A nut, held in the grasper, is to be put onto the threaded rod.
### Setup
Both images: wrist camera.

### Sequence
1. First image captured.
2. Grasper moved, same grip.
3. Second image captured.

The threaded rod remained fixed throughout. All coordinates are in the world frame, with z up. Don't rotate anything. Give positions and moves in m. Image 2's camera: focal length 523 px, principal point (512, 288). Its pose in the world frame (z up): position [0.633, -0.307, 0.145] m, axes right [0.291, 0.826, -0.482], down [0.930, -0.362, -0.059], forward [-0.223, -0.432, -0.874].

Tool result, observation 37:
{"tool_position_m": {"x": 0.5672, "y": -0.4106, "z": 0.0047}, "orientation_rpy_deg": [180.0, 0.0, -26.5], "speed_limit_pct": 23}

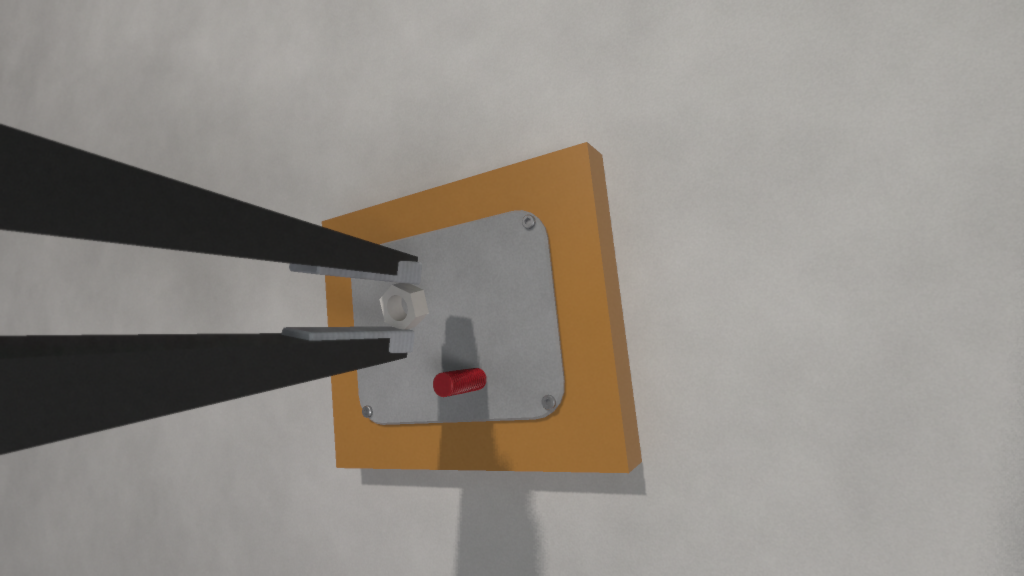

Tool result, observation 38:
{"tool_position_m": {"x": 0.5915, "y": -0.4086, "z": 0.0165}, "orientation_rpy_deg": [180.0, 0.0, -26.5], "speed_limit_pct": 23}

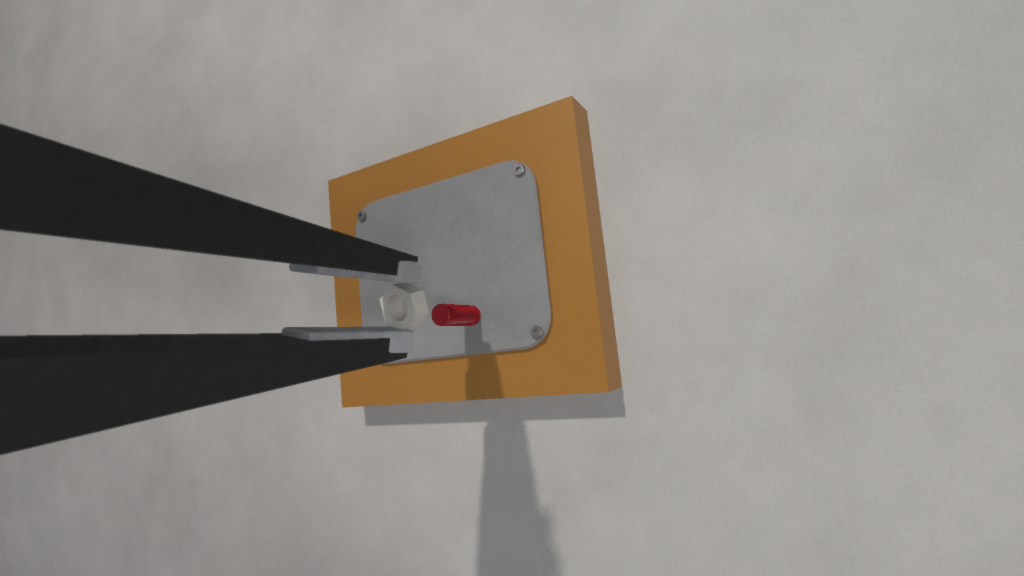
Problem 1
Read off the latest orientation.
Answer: [180.0, 0.0, -26.5]
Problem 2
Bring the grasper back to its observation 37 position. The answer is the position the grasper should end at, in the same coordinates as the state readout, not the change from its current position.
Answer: {"x": 0.5672, "y": -0.4106, "z": 0.0047}
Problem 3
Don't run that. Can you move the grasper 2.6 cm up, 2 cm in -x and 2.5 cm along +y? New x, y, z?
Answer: {"x": 0.5715, "y": -0.3836, "z": 0.0425}
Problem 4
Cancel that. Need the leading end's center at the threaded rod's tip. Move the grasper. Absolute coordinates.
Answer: {"x": 0.5944, "y": -0.4102, "z": 0.0006}
